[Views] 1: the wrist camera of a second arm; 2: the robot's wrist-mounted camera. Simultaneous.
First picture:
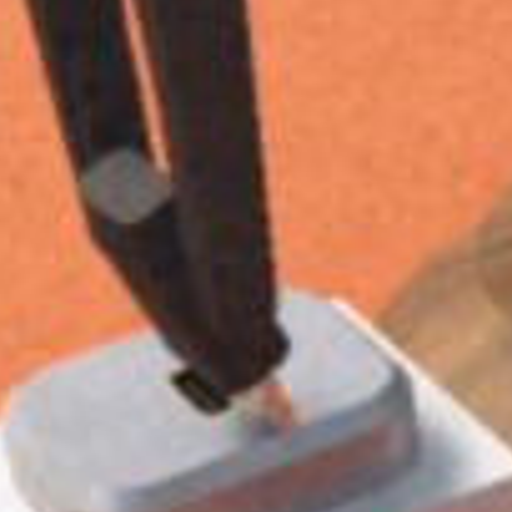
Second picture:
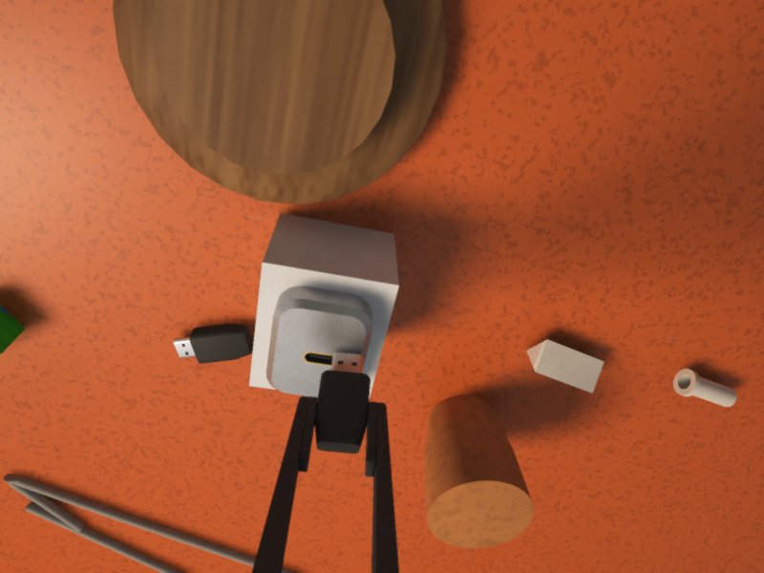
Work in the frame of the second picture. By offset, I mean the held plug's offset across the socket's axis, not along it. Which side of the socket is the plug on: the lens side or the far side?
the lens side

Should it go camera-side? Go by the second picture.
No.

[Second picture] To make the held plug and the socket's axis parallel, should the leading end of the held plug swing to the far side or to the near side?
far side

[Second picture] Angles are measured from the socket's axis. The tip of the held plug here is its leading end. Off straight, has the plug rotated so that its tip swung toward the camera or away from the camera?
Toward the camera

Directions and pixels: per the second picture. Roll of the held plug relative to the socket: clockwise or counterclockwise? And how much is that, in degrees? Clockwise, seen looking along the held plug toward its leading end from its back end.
counterclockwise, 5.6°
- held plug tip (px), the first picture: [268, 407]
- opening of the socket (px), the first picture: [201, 391]
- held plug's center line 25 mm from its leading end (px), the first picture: [130, 193]
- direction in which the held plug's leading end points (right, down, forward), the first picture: [0.34, 0.66, 0.67]
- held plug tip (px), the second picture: [348, 355]
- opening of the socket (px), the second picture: [321, 359]
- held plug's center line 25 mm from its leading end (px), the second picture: [338, 444]
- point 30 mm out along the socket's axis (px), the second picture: [310, 444]
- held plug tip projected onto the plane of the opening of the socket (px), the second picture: [348, 353]
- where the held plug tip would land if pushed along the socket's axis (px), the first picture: [269, 413]

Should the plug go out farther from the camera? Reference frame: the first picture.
Yes

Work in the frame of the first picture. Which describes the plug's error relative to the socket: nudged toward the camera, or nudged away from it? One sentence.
It's nudged toward the camera.
